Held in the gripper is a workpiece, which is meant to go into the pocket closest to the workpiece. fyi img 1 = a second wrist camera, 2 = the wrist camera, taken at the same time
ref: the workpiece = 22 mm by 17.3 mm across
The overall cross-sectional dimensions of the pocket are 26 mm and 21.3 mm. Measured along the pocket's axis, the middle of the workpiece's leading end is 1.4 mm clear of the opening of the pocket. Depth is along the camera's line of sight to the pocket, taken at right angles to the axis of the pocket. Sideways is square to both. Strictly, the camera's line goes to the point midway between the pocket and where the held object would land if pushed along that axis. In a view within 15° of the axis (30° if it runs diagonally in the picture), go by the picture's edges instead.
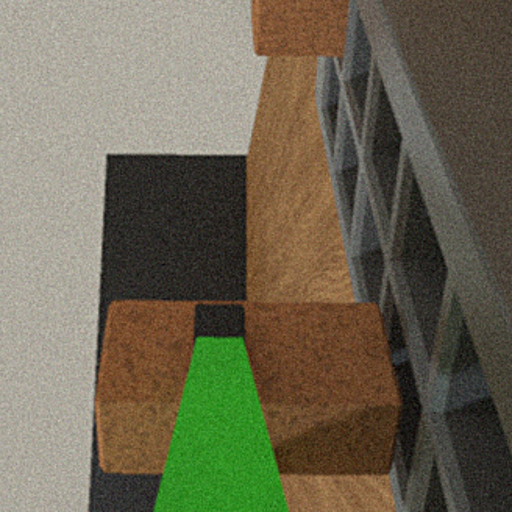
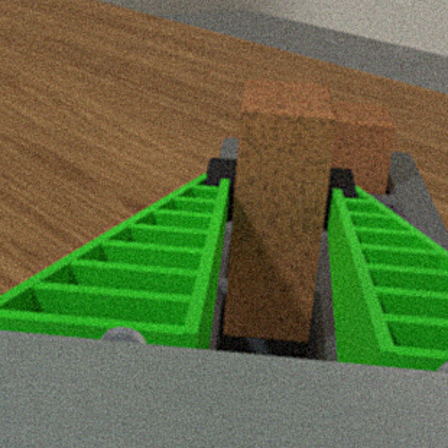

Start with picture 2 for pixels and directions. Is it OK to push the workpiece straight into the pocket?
Yes. It's lined up and straight, so slide it straight in.
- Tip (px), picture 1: (386, 386)
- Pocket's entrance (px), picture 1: (395, 385)
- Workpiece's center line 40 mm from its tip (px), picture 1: (155, 383)
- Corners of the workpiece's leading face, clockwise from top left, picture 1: (381, 309), (403, 404), (392, 468), (372, 370)
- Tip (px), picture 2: (266, 313)
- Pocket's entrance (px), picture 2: (267, 320)
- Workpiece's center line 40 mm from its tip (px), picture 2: (284, 138)
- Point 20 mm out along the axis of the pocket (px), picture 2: (276, 237)
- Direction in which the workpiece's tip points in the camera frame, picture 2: [-0.06, 0.91, 0.40]
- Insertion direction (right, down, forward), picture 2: [-0.06, 0.91, 0.40]
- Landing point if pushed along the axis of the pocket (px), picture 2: (265, 319)
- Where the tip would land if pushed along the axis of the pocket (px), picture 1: (394, 386)
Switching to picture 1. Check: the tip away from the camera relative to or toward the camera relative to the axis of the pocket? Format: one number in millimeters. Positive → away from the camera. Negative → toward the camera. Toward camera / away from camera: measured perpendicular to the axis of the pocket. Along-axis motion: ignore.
1
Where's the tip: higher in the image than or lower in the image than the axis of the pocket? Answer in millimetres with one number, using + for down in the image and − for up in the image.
0
